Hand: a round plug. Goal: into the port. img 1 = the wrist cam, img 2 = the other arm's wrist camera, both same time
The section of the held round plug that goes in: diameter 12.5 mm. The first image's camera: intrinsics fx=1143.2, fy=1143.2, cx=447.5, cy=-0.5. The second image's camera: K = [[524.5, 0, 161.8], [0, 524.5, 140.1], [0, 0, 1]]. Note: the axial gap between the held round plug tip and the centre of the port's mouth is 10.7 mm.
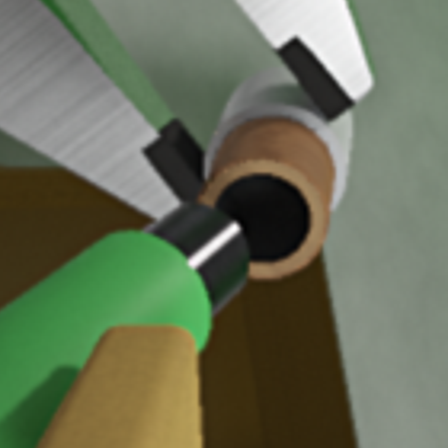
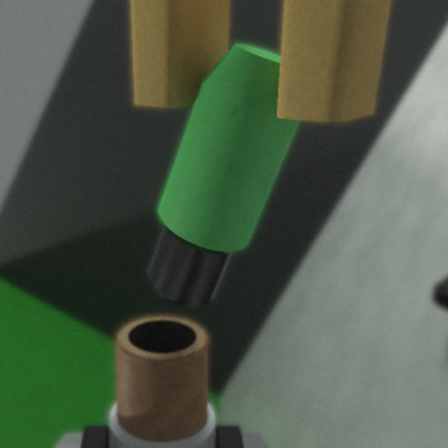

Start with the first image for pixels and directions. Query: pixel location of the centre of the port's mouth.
[262, 218]

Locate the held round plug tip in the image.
[211, 244]

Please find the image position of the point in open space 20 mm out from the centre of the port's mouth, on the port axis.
[240, 294]

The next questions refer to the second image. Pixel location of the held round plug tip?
[178, 290]

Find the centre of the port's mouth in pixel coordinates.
[162, 335]

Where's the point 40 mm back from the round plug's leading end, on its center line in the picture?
[259, 79]

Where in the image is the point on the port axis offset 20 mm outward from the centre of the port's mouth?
[162, 232]

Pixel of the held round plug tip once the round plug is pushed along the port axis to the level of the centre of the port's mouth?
[177, 347]

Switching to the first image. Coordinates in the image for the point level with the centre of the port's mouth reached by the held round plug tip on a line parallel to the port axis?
[225, 207]

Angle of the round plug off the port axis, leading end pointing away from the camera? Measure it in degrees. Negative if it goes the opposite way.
-8

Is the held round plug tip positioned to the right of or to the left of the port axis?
Left

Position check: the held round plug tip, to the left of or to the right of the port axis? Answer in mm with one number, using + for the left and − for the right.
5.0

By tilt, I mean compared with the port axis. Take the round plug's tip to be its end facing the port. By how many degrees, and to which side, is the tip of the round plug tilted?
20° to the right

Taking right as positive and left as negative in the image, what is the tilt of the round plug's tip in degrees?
20°

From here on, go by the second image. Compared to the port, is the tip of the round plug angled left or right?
Left.

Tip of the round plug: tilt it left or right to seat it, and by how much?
Right by 18°

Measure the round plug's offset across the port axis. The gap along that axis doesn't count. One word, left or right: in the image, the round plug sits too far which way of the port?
right

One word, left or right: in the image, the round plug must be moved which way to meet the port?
left
